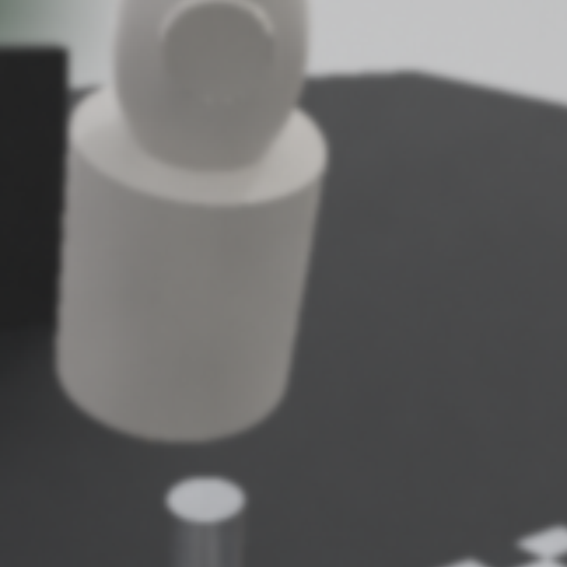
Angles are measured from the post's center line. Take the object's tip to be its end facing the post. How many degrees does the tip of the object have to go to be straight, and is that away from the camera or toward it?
10°, toward the camera
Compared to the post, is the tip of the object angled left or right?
Left.
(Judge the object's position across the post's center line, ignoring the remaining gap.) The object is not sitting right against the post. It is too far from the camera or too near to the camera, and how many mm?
Too far from the camera, by 0.8 mm.
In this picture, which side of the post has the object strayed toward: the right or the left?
It has strayed toward the left.
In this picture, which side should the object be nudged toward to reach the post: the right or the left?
It should be nudged toward the right.
